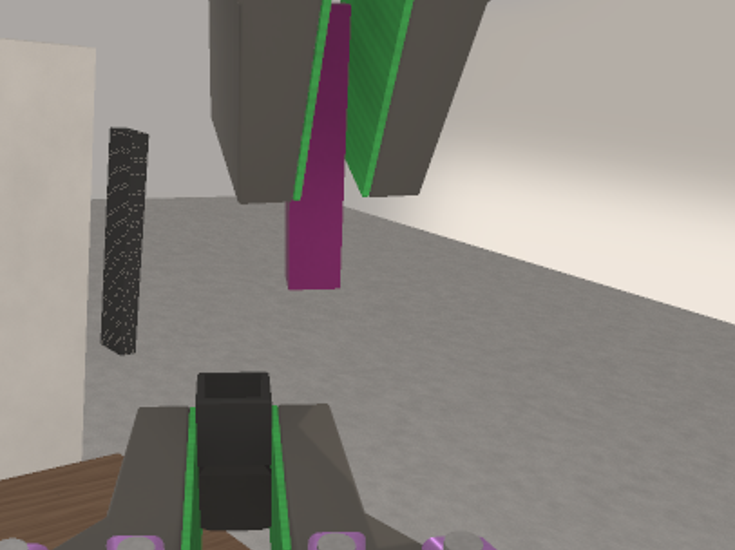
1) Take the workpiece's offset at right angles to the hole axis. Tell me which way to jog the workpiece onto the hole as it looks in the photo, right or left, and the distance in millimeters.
Left, 12.4 millimeters
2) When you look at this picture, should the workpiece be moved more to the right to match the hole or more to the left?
left
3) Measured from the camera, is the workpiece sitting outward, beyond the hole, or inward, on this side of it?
Outward
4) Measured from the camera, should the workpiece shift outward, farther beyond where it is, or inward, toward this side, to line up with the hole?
Inward
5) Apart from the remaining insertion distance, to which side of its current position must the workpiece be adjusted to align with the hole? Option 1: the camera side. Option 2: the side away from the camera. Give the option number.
1
